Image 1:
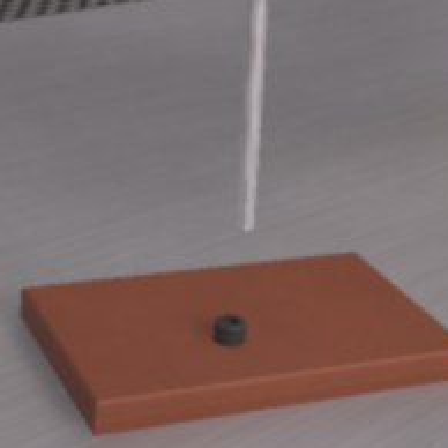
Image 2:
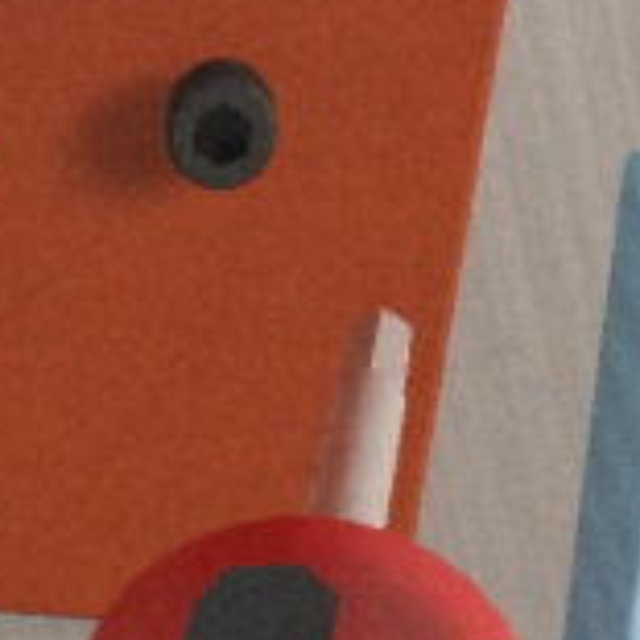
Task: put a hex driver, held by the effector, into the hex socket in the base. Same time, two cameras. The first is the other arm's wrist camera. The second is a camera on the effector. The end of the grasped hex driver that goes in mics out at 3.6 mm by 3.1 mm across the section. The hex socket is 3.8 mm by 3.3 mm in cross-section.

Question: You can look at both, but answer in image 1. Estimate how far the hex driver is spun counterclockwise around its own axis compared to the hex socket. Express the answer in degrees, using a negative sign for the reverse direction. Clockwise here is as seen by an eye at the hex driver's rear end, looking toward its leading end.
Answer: 4
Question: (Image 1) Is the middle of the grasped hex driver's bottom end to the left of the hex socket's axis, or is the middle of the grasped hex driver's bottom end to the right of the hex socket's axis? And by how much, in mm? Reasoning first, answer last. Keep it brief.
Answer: Leading end at (244, 229), hex socket at (230, 320)
Gap along the axis ≈ 23.7 mm
Pushed straight in, it lands at (233, 340)
Its miss has a component of 4.7 px right
Scale that way ≈ 5.06 px/mm
Offset = 4.7 / 5.06 = 0.9 mm
Answer: 0.9 mm right
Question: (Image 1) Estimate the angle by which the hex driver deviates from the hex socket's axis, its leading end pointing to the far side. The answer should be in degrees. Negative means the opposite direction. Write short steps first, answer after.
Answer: Leading end at (244, 229)
30 mm back along its center line: (253, 72)
If it were straight, that would be at (260, 78)
The difference has a component of 6.6 px to the far side
At about 1.57 px/mm, that's 6.6 / 1.57 = 4.2 mm
Its rear end leans asin(4.2 / 30) = 8° that way, so its leading end points to the near side
Answer: -8
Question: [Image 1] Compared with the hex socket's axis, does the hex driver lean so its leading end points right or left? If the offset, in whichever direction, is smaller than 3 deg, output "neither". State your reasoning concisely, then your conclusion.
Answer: Leading end at (244, 229)
30 mm back along its center line: (253, 72)
If it were straight, that would be at (260, 78)
The difference has a component of 6.7 px left
At about 5.46 px/mm, that's 6.7 / 5.46 = 1.2 mm
Its rear end leans asin(1.2 / 30) = 2° that way, so its leading end points right
Answer: neither
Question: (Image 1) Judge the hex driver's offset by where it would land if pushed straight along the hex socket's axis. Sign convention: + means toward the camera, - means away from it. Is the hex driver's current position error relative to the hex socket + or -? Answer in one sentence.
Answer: The error is +.
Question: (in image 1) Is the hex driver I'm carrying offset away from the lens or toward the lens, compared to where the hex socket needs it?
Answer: It's offset toward the lens.
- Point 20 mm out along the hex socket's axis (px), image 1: (240, 229)
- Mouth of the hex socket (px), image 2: (222, 136)
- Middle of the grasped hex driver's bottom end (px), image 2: (380, 340)
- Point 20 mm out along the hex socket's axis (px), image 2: (234, 247)
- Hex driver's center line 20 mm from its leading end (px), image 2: (353, 474)
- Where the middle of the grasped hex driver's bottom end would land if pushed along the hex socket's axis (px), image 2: (349, 198)
